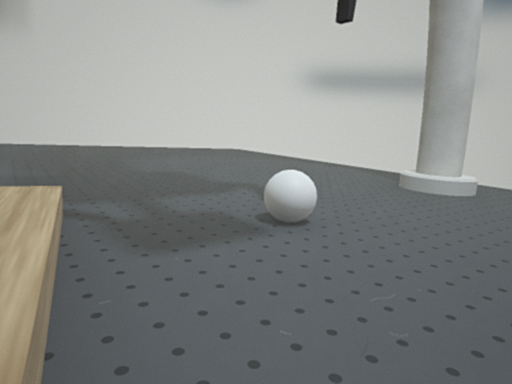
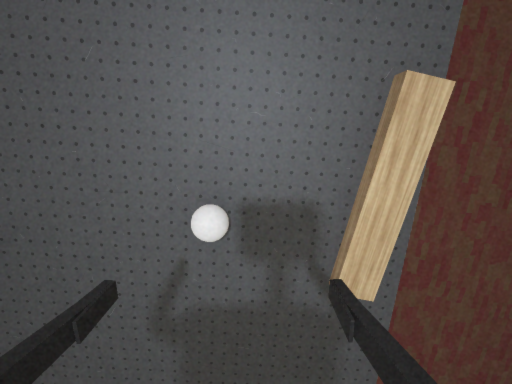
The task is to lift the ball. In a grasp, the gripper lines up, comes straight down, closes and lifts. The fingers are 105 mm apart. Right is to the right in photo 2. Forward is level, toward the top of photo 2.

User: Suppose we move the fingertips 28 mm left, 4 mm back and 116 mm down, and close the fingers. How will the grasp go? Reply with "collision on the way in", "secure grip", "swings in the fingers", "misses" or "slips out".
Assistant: secure grip

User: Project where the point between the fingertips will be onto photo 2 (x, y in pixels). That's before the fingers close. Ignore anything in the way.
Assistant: (210, 217)

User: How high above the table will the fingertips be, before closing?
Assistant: 21 mm
